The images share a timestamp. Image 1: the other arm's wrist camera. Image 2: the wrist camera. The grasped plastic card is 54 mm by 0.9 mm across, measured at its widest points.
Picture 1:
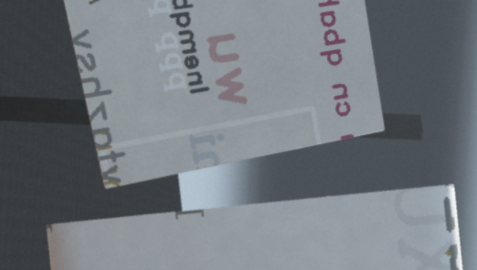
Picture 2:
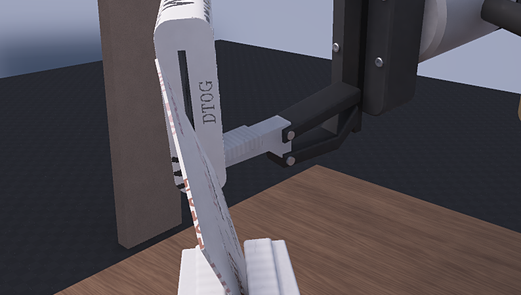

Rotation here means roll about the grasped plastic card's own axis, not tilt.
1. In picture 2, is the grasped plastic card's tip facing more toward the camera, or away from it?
away
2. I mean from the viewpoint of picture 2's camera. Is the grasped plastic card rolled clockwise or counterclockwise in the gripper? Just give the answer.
counterclockwise
